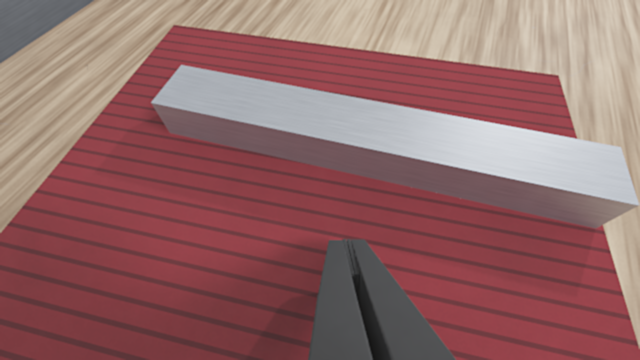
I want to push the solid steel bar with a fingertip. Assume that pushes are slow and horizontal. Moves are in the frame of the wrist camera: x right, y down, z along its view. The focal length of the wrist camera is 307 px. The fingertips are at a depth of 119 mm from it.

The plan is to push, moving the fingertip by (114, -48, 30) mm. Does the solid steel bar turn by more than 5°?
Yes.

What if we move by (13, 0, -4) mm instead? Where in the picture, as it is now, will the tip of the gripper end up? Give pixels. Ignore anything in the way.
(382, 261)
